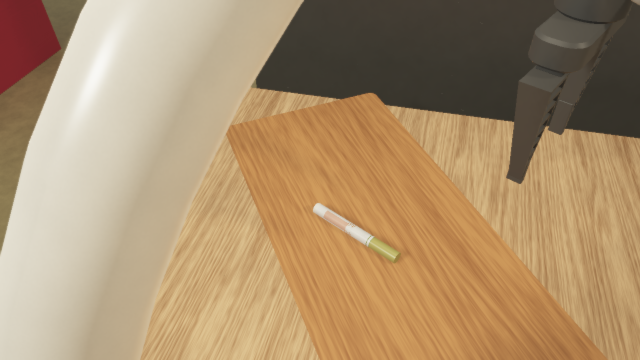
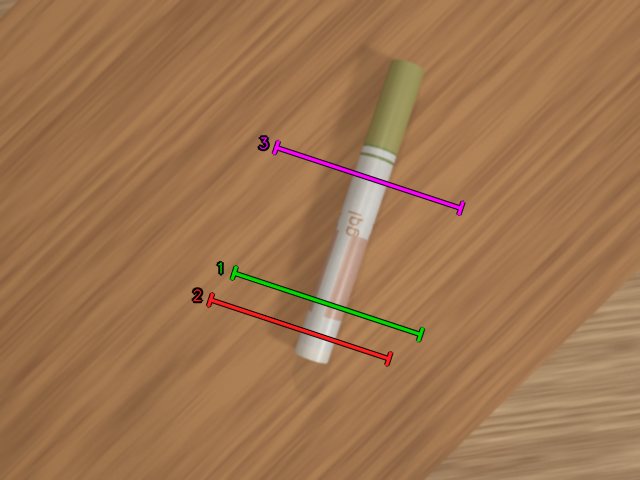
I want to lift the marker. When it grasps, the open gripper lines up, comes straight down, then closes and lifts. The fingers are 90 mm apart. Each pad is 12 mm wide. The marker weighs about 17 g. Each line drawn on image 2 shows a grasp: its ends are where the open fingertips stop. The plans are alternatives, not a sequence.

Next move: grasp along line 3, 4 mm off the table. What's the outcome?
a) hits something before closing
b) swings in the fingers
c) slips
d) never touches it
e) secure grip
e

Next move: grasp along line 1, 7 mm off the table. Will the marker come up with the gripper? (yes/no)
yes
